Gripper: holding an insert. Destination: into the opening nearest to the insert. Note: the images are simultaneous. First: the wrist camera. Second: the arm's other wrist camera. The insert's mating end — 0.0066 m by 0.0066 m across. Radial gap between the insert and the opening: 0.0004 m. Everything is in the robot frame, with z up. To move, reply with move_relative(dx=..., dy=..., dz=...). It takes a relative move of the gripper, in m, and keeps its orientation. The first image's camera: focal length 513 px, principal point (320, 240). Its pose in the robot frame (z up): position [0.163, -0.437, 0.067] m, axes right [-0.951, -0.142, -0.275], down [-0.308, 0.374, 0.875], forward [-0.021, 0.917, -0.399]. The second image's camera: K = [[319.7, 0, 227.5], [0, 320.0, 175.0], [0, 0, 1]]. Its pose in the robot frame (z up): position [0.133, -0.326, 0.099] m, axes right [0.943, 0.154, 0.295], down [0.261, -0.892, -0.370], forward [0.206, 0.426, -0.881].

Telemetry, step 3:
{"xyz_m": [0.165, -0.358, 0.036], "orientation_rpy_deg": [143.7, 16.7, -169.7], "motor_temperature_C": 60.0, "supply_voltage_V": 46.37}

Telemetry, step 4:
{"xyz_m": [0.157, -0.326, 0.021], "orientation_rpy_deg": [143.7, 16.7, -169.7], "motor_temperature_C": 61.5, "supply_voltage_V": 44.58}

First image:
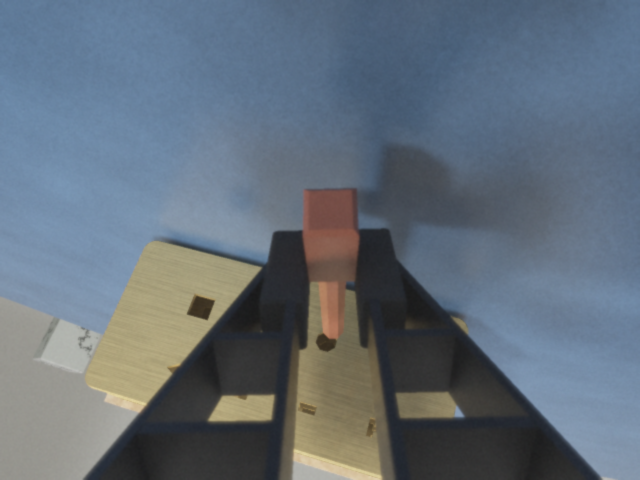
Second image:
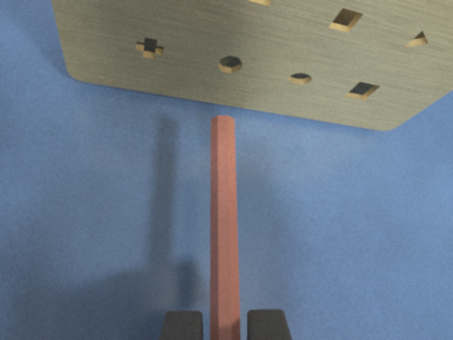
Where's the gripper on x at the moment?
0.157 m

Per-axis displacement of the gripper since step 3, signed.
[-0.008, 0.032, -0.015]

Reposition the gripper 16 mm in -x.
move_relative(dx=-0.016, dy=0.000, dz=0.000)

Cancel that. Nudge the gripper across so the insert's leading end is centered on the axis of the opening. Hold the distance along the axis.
move_relative(dx=0.003, dy=0.001, dz=0.000)
